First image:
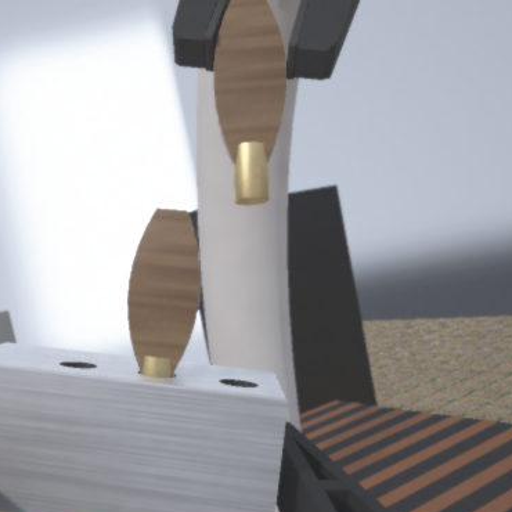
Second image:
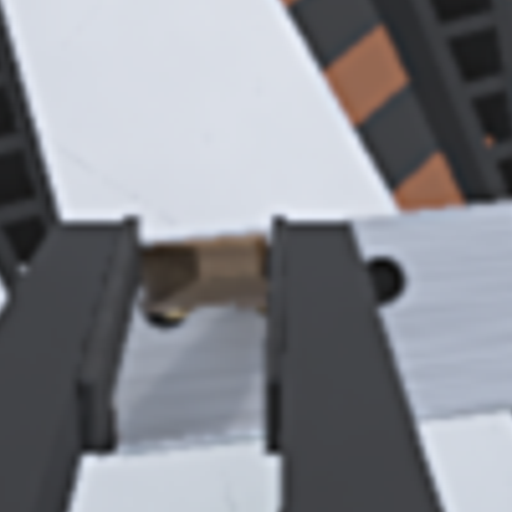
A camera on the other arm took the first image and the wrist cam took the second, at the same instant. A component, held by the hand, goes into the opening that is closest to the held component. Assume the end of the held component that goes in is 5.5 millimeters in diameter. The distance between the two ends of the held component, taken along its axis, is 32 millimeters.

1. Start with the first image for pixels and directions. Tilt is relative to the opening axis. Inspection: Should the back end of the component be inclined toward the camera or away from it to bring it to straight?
The back end should be inclined 4° toward the camera.
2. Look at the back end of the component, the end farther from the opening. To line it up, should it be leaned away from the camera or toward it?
Toward it
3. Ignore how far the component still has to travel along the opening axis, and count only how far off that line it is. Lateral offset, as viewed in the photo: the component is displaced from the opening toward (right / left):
Left
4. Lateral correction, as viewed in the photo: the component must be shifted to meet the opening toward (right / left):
Right
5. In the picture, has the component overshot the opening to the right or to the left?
It has overshot to the left.
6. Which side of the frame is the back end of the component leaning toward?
Left
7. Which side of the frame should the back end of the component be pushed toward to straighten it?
Right
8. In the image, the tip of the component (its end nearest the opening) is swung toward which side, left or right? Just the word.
right
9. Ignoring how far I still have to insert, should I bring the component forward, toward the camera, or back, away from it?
I should bring it forward.
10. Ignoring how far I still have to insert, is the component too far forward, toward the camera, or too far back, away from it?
It's too far back.
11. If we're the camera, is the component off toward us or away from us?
away from us
